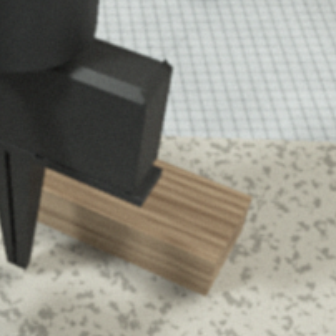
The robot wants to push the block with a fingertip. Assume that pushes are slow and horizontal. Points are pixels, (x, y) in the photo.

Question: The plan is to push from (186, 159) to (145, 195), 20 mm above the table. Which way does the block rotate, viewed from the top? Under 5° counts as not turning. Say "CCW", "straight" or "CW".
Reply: straight
